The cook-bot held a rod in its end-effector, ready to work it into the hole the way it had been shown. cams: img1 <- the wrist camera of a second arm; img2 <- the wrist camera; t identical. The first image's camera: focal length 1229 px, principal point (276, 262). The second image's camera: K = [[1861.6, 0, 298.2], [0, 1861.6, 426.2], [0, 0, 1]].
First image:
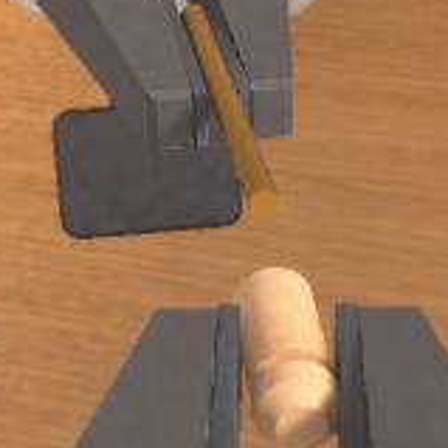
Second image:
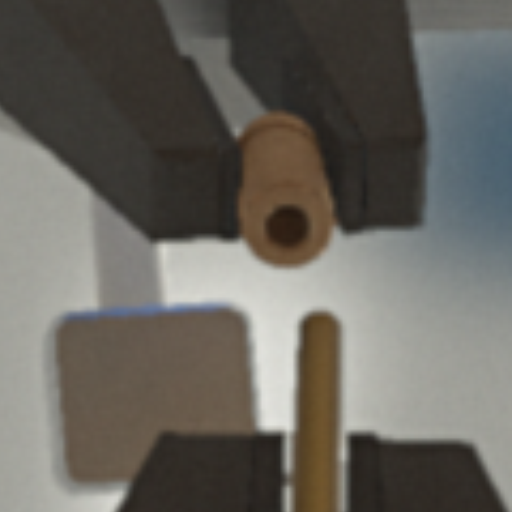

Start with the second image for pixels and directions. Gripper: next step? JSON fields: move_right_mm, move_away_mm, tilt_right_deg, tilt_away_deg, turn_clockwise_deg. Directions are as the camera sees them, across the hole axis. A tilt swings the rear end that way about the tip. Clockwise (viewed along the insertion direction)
{"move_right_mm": -1.3, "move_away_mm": -2.1, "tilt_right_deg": 6, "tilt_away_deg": -4, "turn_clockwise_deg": 0}
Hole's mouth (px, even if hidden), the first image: (271, 299)
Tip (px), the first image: (264, 203)
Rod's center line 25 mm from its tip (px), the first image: (229, 111)
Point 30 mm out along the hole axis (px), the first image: (244, 183)
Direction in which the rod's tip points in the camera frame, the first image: [0.22, 0.58, -0.79]
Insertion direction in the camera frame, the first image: [0.13, 0.51, -0.85]
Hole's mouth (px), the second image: (288, 227)
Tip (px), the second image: (319, 329)
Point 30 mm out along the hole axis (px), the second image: (309, 357)
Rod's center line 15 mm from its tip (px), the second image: (317, 419)
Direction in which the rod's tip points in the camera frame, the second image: [0.02, -0.54, 0.84]
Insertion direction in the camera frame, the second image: [-0.07, -0.46, 0.88]
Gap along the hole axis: 2.04 cm
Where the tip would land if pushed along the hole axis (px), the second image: (304, 244)
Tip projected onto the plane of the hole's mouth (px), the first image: (285, 285)
